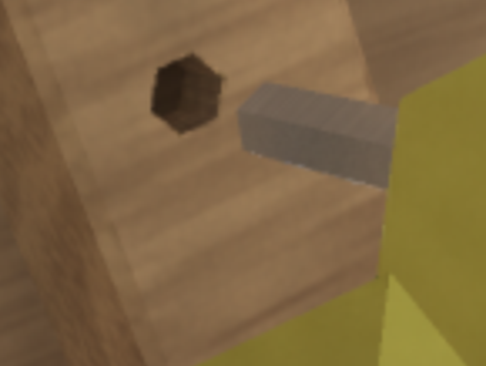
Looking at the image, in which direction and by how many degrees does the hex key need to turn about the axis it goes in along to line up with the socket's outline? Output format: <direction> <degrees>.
clockwise 19.8
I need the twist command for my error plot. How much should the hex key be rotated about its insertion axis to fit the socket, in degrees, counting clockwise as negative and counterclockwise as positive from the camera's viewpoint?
-19.8°
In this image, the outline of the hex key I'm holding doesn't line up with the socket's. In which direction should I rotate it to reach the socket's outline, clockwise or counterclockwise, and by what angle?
Clockwise, 19.8°.
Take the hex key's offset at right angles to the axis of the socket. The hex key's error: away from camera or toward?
Away from the camera.
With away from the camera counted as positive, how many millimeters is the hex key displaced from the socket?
1.3 mm
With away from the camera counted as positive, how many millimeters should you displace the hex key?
-1.3 mm
